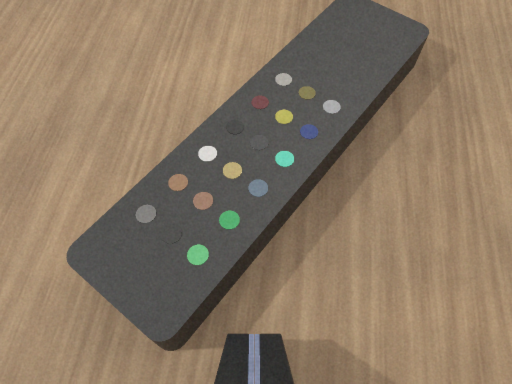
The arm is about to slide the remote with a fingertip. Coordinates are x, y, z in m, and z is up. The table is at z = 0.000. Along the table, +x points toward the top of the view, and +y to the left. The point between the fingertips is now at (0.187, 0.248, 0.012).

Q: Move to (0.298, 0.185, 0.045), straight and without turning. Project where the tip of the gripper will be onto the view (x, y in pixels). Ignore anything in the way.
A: (425, 20)

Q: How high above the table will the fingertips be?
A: 0.045 m

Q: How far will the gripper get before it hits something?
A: All the way
